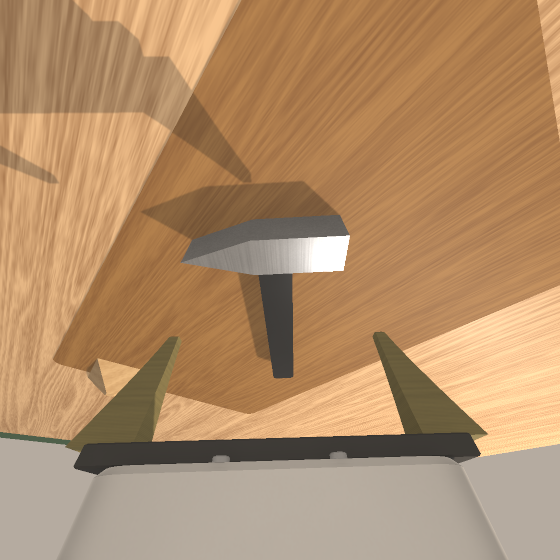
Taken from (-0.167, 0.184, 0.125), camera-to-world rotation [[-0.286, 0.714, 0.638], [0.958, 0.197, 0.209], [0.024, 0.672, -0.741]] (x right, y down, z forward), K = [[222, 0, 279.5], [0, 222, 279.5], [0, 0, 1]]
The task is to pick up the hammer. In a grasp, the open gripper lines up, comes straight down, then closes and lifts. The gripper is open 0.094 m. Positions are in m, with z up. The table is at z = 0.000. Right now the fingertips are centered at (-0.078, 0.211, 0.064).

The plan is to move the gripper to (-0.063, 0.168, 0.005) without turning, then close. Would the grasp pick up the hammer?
No.
